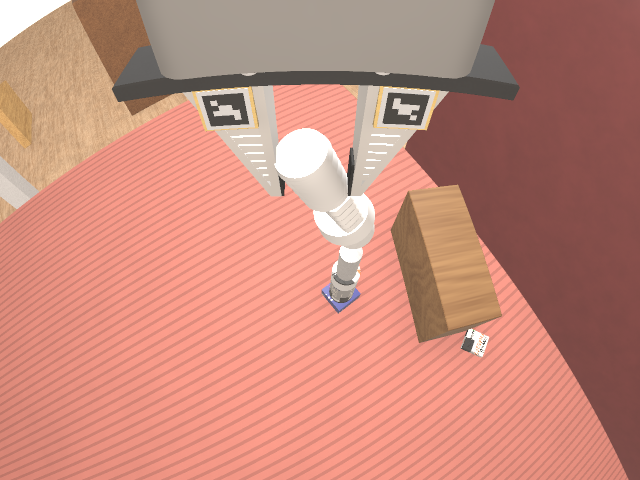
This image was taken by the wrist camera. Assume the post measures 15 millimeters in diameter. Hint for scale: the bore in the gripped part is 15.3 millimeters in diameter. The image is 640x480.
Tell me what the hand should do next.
Swing the gripped part's top 16° right and 11° away from the camera, pivoting on its bottom. Move the gripped part 1.5 mm right and 4.7 mm toward the camera. Then slide it straight on.
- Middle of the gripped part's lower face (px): [354, 229]
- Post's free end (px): [351, 251]
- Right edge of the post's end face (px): [362, 254]
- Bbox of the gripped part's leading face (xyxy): [334, 209, 374, 249]
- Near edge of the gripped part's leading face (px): [350, 249]
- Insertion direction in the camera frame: [-0.01, 0.40, 0.92]
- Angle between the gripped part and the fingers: 21°
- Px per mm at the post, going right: 1.6
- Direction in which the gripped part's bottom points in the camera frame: [0.30, 0.27, 0.91]
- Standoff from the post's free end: 23.5 mm
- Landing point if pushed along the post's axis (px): [350, 244]
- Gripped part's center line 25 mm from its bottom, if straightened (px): [358, 208]
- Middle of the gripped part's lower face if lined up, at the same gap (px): [354, 236]
